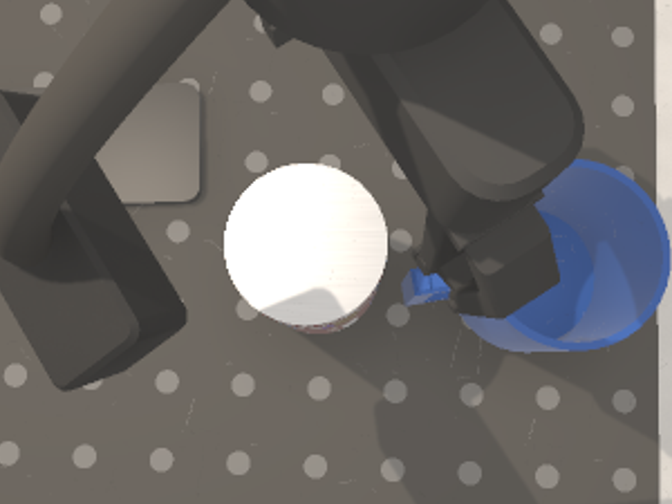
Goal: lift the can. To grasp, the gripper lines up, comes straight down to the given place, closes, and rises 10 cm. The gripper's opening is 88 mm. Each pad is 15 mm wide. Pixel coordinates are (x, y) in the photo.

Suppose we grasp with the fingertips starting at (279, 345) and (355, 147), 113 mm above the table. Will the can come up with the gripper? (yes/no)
yes
